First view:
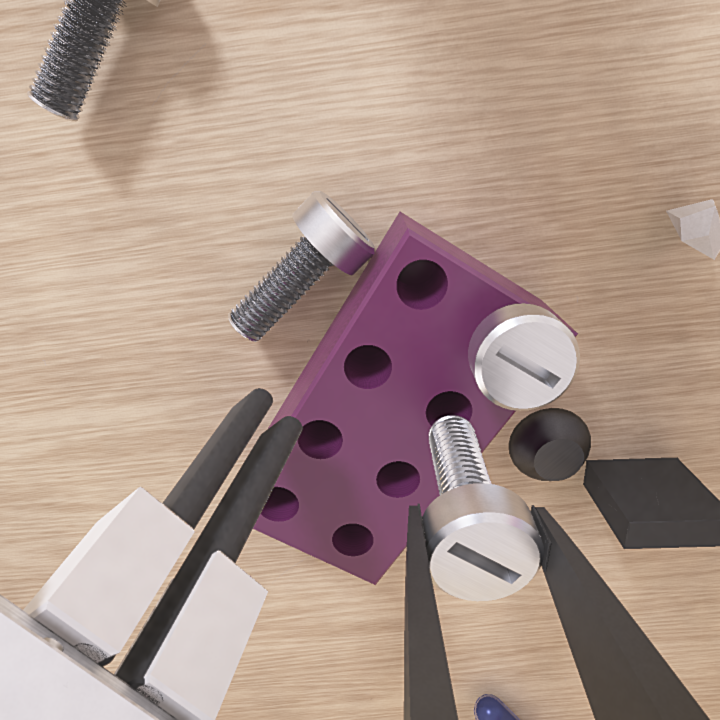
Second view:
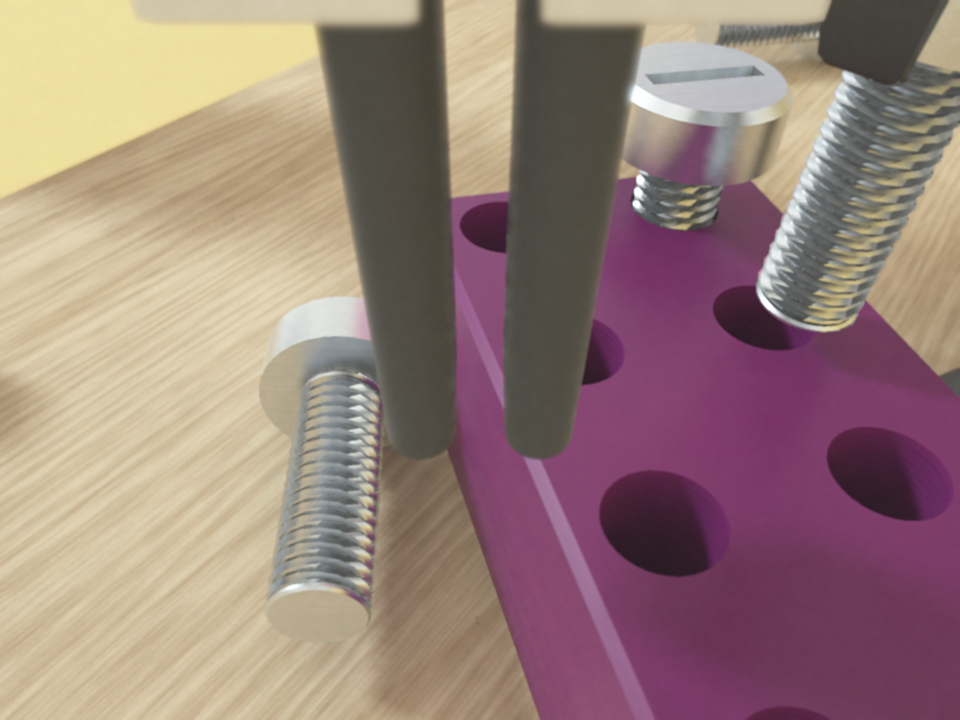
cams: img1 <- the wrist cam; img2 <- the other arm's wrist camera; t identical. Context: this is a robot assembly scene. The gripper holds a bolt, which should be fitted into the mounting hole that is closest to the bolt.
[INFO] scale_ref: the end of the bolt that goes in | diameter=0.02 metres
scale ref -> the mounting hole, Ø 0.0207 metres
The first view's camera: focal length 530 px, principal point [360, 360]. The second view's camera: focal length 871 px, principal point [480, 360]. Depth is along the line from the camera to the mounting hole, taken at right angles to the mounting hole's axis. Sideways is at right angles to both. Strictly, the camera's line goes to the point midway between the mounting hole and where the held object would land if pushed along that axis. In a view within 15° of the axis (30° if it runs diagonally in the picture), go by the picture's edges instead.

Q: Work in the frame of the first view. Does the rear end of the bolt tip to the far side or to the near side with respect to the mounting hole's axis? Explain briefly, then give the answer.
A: If it were straight, the bolt would be seen about 32° from end-on
It's seen about 35° from end-on
Its rear end leans 35 - 32 = 3° to the far side, so its tip points to the near side
Answer: far side

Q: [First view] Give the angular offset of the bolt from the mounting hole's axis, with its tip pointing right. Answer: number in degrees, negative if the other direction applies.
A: 1

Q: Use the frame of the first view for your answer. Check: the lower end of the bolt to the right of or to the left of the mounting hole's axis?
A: left

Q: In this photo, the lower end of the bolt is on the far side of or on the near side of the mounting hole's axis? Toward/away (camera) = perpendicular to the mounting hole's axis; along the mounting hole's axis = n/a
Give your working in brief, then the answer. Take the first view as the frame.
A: The first view: tip at [450, 433], mounting hole at [449, 412]
The second view: tip at [804, 300], mounting hole at [764, 316]
Let g be the gap along the axis, d the offset away from the first view's camera, and s the offset to the right in the first view
s ≈ -1.9 mm
In the first view it looks 9.1 mm out along the axis: 0.5 g + 0.87 d + 0.01 s = 9.1
In the second view it looks 5.1 mm out along the axis: 0.81 g + 0.59 s = 5.1
Solving: g = 7.7 mm, d = 6.1 mm
Answer: far side
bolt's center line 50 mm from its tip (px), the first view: [472, 514]
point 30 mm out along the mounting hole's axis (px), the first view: [460, 448]
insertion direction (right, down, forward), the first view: [0.01, -0.39, 0.92]
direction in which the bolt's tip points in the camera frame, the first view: [0.01, -0.44, 0.90]
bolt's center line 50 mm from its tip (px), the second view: [920, 55]
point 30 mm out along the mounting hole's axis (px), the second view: [809, 188]
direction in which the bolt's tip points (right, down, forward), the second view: [-0.09, 0.70, 0.70]
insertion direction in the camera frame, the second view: [-0.05, 0.73, 0.68]
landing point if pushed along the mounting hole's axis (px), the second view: [792, 331]
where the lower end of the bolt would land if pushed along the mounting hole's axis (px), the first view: [448, 424]

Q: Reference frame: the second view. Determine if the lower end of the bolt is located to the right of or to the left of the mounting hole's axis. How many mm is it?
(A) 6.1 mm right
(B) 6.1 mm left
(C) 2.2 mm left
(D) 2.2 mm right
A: A
